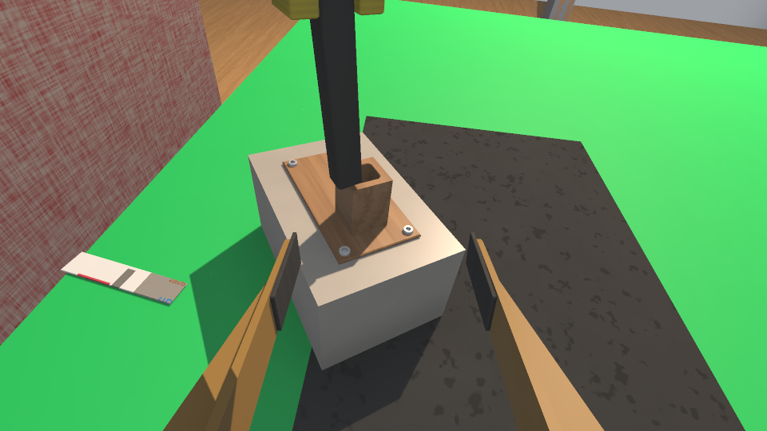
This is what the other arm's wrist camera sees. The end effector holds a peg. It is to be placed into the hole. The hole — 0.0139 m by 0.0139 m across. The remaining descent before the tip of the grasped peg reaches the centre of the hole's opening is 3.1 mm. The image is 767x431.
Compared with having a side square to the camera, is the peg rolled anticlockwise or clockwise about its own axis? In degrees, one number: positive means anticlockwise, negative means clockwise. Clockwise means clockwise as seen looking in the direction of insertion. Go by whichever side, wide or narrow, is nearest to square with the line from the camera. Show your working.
Across its tip, its midline runs from (333, 182) to (357, 174)
Square to the camera, that would run from (332, 179) to (359, 177)
So it's rolled about 22° anticlockwise
Final answer: 22

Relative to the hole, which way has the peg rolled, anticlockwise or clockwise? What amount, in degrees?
1° anticlockwise

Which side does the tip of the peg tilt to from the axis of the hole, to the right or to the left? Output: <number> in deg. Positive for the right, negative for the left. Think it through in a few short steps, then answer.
Tip at (345, 178)
50 mm back along its center line: (337, 83)
If it were straight, that would be at (348, 80)
The difference has a component of 10.3 px to the left
At about 2.5 px/mm, that's 10.3 / 2.5 = 4.1 mm
Its rear end leans asin(4.1 / 50) = 5° that way, so its tip points to the right
Final answer: 5

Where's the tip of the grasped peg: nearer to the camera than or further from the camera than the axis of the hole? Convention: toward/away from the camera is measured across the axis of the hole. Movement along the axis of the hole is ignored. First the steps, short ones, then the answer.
Tip at (345, 178), hole at (363, 172)
Gap along the axis ≈ 3.1 mm
Pushed straight in, it lands at (345, 183)
Its miss has a component of 11.4 px nearer to the camera
Scale that way ≈ 1.2 px/mm
Offset = 11.4 / 1.2 = 9.5 mm
Final answer: Nearer

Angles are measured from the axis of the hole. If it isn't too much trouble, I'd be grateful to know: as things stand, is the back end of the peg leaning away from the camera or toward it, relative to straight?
Toward

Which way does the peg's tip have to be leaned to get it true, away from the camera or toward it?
Toward
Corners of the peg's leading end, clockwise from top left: (328, 175), (352, 167), (363, 181), (339, 190)
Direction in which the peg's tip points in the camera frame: [-0.01, 0.69, 0.72]
